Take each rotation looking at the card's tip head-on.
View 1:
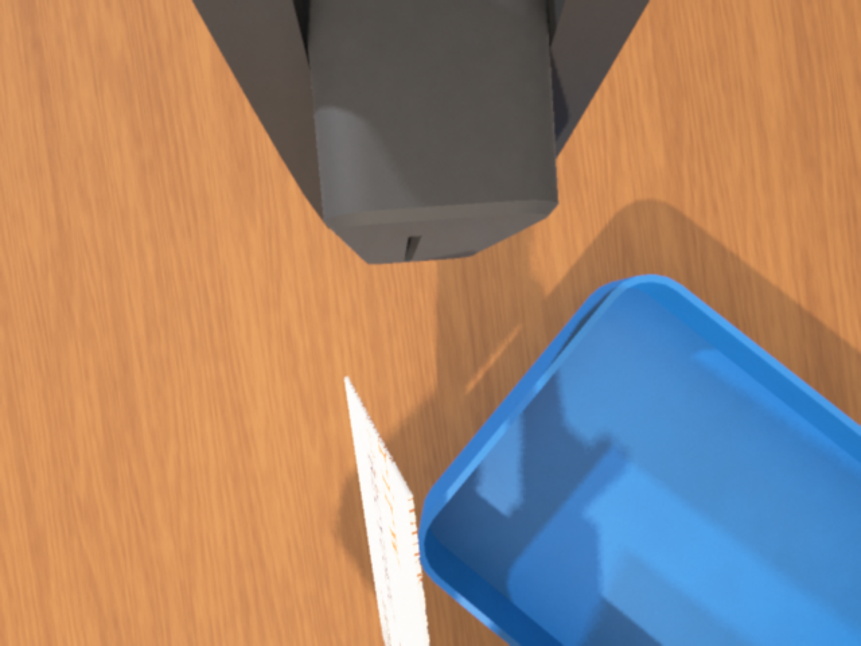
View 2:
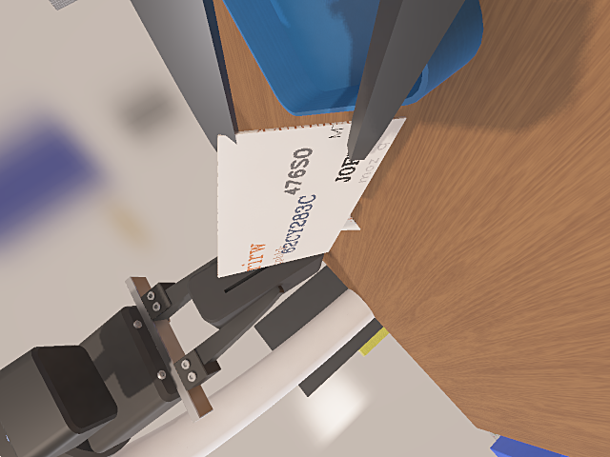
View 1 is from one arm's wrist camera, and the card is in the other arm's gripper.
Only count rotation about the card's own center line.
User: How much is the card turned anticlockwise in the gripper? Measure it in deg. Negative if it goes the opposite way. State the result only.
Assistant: -14
